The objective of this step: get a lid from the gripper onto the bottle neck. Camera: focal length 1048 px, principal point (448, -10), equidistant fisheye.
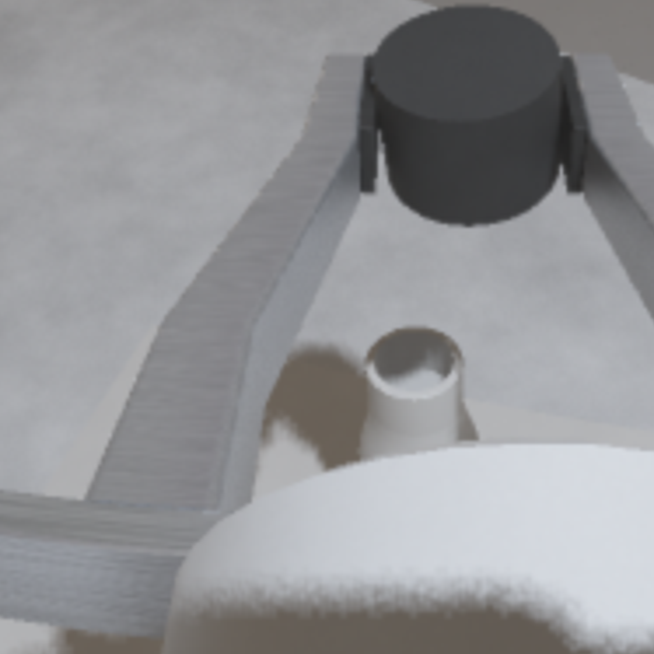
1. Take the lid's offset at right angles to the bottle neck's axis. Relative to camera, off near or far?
Near
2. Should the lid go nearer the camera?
No
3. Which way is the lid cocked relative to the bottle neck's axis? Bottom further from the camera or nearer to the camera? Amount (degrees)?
further, 4 deg
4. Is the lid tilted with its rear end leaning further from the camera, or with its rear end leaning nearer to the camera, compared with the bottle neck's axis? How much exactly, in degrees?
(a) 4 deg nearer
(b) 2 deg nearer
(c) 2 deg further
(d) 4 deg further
a
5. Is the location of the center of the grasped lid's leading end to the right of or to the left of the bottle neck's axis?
right
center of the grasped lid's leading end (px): (473, 164)
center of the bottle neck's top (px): (414, 360)
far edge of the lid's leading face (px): (469, 108)
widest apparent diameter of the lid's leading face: 173 px
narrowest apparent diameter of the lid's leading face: 119 px
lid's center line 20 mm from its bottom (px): (467, 79)
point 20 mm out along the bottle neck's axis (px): (410, 308)
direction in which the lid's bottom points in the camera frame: [0.07, 0.83, 0.56]
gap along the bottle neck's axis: 90.1 mm
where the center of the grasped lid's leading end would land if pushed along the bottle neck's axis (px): (474, 452)
